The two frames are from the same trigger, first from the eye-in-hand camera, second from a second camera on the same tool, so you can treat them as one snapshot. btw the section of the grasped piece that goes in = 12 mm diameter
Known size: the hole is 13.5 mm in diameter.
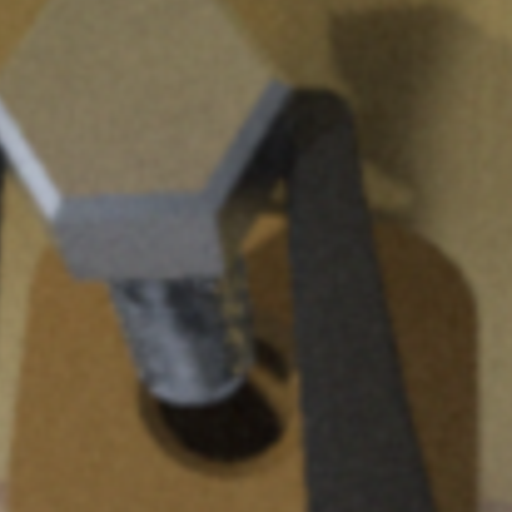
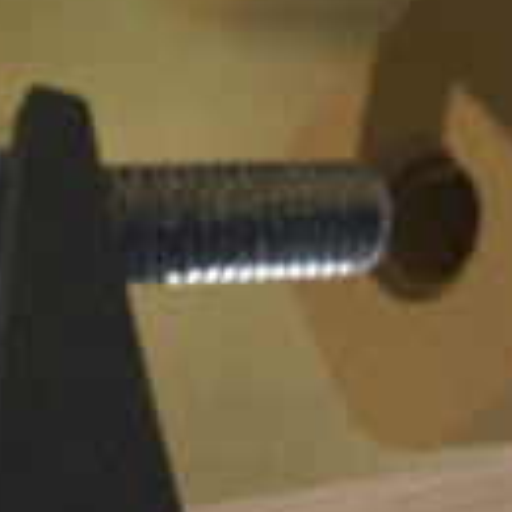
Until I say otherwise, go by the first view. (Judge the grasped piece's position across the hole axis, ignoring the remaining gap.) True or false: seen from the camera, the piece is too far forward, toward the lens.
False
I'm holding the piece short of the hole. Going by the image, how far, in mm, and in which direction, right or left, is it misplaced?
3.7 mm, left
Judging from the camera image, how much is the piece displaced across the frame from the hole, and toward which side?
3.7 mm toward the left
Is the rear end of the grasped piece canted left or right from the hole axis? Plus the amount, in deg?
Left, 7°
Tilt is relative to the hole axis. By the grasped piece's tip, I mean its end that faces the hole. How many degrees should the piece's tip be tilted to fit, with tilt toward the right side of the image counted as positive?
-7°
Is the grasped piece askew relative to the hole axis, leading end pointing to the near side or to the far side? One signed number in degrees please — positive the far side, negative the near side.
-1
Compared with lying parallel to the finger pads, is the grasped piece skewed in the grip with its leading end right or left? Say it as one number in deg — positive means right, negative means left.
6
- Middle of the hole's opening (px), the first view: [227, 388]
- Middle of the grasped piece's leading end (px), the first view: [192, 346]
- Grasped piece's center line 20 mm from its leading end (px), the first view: [172, 259]
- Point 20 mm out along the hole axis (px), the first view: [238, 313]
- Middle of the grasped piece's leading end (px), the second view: [357, 215]
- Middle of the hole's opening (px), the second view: [414, 217]
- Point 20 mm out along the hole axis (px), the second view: [255, 212]
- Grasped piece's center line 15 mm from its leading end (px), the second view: [230, 220]
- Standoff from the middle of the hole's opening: 3.5 mm
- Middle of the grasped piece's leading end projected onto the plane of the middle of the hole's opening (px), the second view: [383, 216]
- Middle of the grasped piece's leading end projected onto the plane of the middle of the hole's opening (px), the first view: [191, 358]
